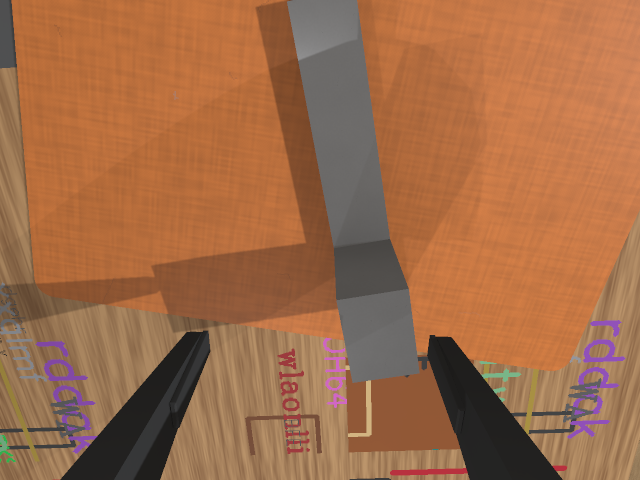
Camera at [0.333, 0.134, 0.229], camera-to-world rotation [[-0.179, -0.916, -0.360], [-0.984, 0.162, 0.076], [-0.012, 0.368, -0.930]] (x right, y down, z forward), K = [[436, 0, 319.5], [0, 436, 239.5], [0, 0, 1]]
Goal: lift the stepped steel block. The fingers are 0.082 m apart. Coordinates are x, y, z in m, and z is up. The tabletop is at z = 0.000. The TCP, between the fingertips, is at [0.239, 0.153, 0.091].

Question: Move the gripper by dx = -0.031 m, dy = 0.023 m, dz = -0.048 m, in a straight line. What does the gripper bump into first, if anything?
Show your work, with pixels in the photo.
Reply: Path of the gripper's tip: [318, 342] to [286, 344]
Height above the table: 0.091 m to 0.043 m
After 0.031 m, a finger hits the stepped steel block at [396, 337].
Answer: The stepped steel block
